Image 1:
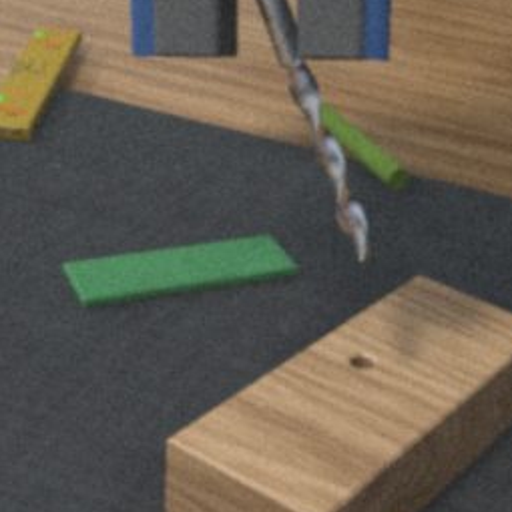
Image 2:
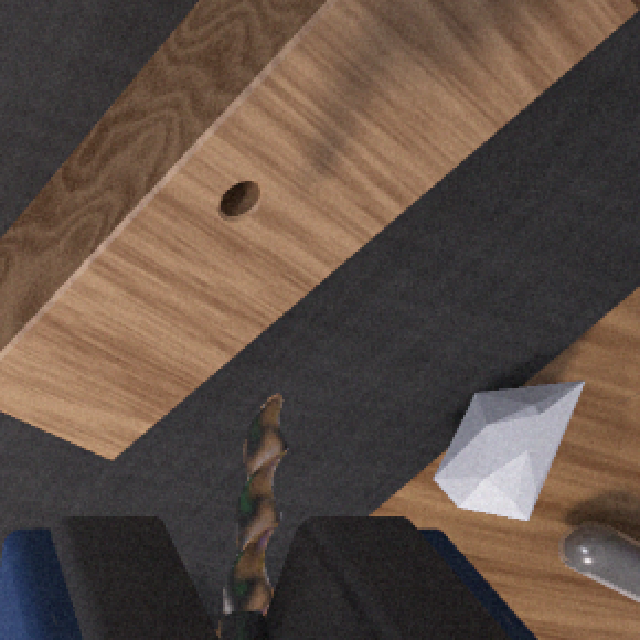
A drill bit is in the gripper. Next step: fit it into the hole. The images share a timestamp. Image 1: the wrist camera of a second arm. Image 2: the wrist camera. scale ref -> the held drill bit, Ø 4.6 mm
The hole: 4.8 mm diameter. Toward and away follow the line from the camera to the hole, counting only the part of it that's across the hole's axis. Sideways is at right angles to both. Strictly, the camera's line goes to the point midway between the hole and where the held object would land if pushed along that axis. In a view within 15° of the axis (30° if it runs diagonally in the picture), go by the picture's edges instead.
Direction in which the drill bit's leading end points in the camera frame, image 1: [0.33, 0.84, 0.43]
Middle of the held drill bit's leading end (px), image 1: (364, 255)
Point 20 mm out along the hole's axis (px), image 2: (299, 304)
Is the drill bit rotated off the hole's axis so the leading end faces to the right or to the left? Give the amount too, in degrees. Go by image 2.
Right, 16°
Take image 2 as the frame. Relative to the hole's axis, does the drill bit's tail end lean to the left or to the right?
Left
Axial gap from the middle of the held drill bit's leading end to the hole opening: 27.1 mm
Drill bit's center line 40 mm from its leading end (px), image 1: (280, 24)
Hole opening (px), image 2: (241, 201)
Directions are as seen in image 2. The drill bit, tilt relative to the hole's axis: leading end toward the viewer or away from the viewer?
Away
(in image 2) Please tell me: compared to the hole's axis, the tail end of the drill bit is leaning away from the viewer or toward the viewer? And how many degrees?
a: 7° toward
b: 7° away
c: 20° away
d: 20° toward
d
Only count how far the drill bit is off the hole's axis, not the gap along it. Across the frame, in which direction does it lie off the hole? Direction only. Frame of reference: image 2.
left
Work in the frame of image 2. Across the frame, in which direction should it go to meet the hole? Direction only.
right
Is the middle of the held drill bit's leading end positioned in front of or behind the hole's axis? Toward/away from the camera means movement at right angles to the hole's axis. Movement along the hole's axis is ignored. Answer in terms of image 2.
Behind
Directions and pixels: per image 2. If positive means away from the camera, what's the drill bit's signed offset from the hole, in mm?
+5.6 mm
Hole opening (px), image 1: (362, 361)
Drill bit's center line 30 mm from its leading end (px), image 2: (248, 595)
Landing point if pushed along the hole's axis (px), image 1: (347, 386)
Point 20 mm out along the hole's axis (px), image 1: (374, 268)
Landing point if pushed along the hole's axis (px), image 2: (199, 264)
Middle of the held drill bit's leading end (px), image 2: (270, 409)
